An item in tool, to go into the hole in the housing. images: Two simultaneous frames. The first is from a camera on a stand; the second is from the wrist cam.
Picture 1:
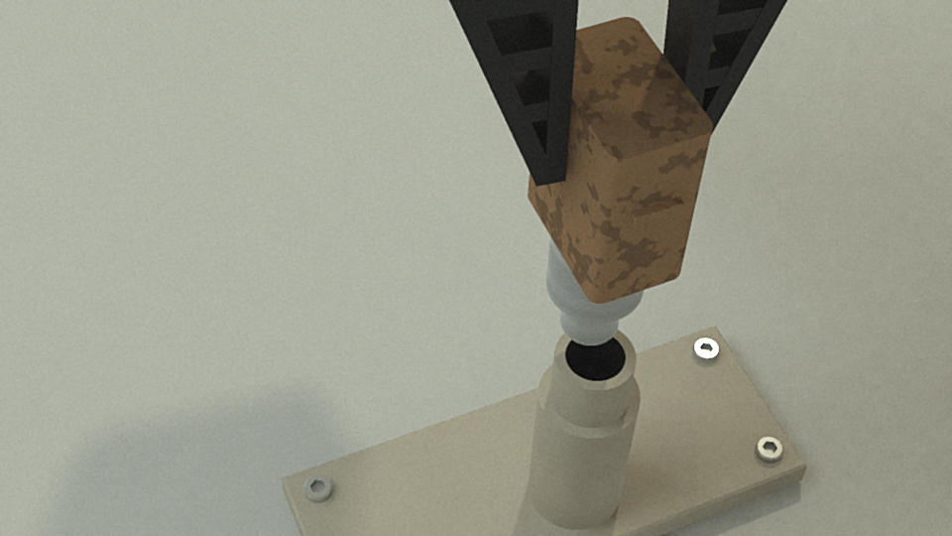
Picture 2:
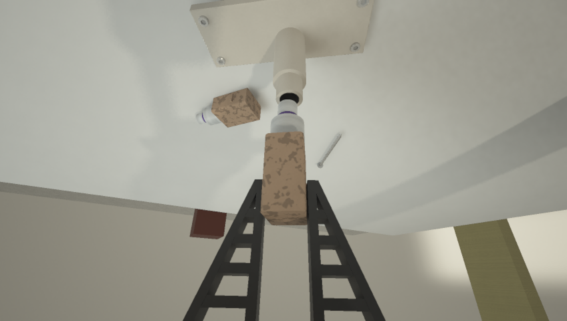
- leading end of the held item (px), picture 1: (589, 323)
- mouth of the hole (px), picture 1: (595, 356)
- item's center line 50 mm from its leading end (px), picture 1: (621, 104)
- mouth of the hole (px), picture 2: (289, 99)
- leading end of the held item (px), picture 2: (287, 106)
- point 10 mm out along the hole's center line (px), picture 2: (289, 115)
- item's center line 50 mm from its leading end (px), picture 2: (286, 209)
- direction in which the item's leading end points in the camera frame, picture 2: [0.02, -0.90, 0.44]
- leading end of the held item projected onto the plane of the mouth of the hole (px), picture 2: (287, 96)
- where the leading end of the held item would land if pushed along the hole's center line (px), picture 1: (585, 345)

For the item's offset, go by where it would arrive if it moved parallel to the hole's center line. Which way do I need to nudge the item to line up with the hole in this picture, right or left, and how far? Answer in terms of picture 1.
Right, 1.8 mm

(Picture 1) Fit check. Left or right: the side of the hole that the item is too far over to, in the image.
Left

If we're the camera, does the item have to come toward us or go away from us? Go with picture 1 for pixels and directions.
toward us

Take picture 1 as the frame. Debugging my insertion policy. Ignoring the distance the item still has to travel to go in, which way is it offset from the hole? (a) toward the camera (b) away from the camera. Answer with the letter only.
b

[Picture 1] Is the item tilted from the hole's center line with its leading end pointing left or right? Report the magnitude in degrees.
0°

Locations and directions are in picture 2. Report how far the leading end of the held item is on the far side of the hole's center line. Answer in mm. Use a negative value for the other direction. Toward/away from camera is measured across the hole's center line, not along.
-2.5

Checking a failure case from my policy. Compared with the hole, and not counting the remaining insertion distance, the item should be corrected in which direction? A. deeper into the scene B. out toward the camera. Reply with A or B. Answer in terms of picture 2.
A

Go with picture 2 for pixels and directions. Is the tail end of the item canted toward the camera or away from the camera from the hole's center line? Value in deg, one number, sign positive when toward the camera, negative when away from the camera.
0
